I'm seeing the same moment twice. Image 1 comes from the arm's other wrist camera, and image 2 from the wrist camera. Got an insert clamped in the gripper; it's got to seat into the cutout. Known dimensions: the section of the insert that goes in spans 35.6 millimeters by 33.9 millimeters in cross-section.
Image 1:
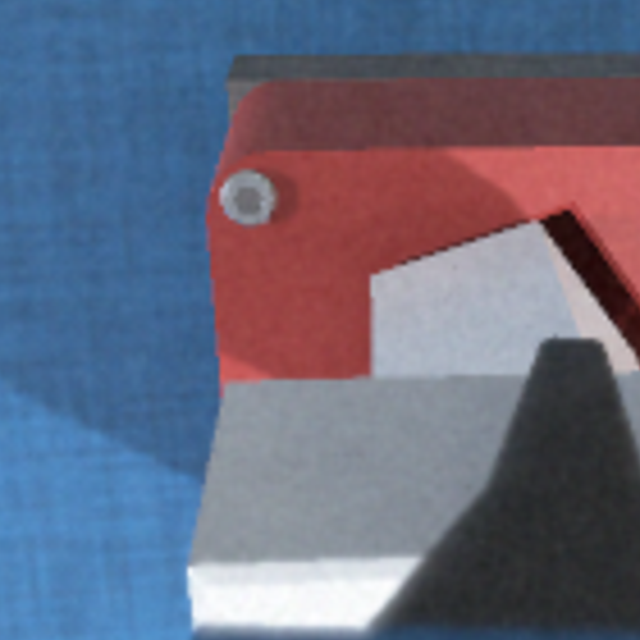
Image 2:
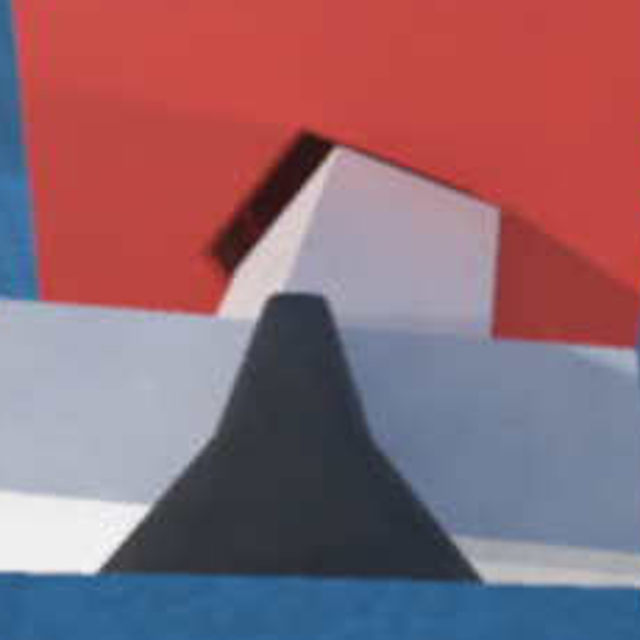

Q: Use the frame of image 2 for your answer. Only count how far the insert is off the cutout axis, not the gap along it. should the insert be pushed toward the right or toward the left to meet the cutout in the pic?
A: toward the left
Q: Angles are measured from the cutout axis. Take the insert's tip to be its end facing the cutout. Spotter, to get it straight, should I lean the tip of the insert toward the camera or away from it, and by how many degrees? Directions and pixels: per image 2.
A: Toward the camera, 3°
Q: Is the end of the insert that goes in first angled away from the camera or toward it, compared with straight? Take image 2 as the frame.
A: away
